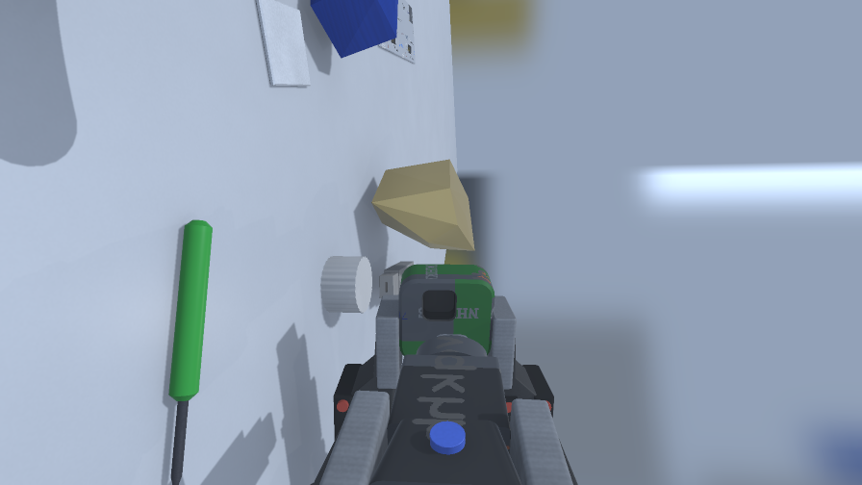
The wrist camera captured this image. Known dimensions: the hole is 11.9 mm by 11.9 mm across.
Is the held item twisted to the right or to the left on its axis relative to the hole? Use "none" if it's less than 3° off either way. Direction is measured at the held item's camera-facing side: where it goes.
none
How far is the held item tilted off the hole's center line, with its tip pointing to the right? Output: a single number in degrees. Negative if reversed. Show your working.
Tip at (451, 346)
50 mm back along its center line: (448, 457)
If it were straight, that would be at (463, 463)
The difference has a component of 14.8 px to the left
At about 4.18 px/mm, that's 14.8 / 4.18 = 3.5 mm
Its back end leans asin(3.5 / 50) = 4° that way, so its tip points to the right
Final answer: 4
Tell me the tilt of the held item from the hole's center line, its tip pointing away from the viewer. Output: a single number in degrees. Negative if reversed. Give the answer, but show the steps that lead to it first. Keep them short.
Tip at (451, 346)
50 mm back along its center line: (448, 457)
If it were straight, that would be at (463, 463)
The difference has a component of 6.3 px toward the viewer
At about 3.21 px/mm, that's 6.3 / 3.21 = 2.0 mm
Its back end leans asin(2.0 / 50) = 2° that way, so its tip points away from the viewer
Final answer: 2
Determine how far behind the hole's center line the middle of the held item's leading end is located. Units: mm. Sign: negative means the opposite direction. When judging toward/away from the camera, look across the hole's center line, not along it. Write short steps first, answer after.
Tip at (451, 346), hole at (439, 305)
Gap along the axis ≈ 11.5 mm
Pushed straight in, it lands at (450, 329)
Its miss has a component of 24.0 px away from the viewer
Scale that way ≈ 2.33 px/mm
Offset = 24.0 / 2.33 = 10.3 mm
Final answer: 10.3
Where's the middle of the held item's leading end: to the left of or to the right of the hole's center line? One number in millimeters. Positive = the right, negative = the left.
3.5
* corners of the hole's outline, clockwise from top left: (423, 291), (455, 291), (454, 320), (423, 319)
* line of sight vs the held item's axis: 31°
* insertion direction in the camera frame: [-0.02, -0.33, 0.94]
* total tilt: 5°
